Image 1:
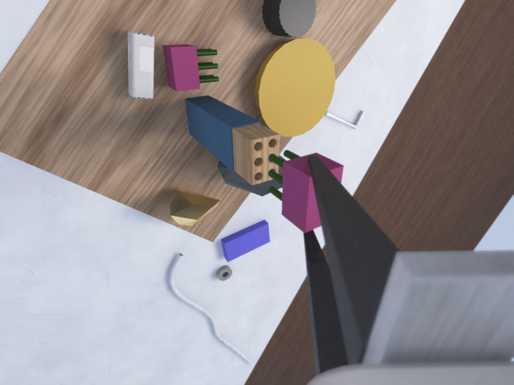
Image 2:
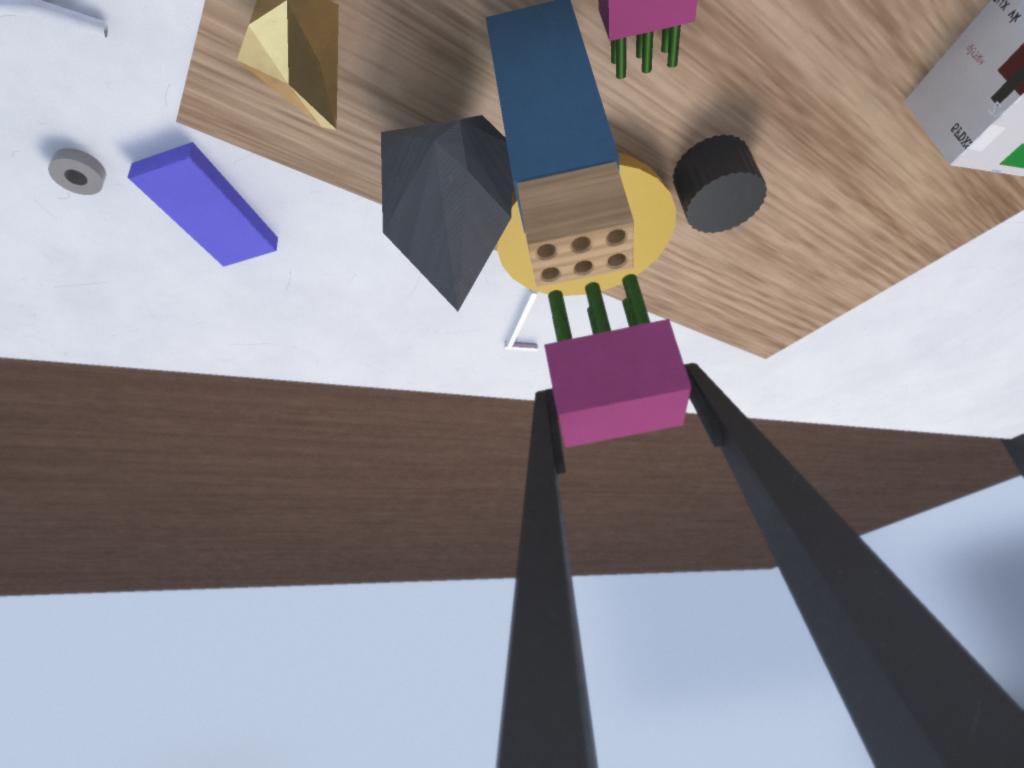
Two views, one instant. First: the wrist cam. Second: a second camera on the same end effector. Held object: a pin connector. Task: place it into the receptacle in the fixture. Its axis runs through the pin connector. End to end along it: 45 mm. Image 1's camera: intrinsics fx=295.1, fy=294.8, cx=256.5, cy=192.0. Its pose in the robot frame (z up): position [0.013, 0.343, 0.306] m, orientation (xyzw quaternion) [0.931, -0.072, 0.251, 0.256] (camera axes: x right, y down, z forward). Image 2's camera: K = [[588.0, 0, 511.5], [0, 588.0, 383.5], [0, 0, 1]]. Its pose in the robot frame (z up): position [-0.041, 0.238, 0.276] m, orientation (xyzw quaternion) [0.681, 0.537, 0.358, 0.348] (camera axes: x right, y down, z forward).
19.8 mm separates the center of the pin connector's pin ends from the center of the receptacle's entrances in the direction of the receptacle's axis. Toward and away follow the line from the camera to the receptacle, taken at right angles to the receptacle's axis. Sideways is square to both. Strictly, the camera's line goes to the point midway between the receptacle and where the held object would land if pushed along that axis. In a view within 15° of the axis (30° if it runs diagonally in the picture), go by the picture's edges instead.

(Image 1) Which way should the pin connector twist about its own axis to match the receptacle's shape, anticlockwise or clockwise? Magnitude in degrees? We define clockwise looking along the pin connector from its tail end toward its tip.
0.0 deg
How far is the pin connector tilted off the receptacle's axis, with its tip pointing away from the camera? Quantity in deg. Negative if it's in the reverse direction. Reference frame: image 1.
-0.2
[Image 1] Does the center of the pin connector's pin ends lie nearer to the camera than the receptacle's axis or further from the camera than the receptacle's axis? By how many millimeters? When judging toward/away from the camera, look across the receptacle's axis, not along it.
2 mm nearer
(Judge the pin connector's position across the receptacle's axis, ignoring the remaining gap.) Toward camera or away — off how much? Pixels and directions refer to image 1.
2 mm toward the camera.
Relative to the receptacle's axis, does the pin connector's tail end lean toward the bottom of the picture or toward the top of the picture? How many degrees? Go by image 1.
1.5 deg up
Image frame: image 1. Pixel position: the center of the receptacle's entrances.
x=265, y=160
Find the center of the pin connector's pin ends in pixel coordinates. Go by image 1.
x=278, y=171
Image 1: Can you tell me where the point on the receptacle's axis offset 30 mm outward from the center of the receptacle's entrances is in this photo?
x=289, y=176
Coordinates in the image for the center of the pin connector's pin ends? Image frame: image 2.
x=592, y=297
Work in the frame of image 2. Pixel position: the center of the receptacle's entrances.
x=582, y=256
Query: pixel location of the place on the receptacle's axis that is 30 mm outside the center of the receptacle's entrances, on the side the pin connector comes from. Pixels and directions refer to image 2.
x=598, y=326
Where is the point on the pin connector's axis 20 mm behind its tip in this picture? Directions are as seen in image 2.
x=605, y=348
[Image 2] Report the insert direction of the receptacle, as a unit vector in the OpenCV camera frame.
[-0.11, -0.86, 0.50]
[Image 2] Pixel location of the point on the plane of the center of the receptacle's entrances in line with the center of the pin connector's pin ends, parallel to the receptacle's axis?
x=582, y=253
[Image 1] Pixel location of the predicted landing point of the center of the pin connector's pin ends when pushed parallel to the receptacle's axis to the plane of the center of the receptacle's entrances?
x=263, y=160
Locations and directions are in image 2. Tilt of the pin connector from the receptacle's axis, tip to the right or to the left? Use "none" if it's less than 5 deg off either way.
none
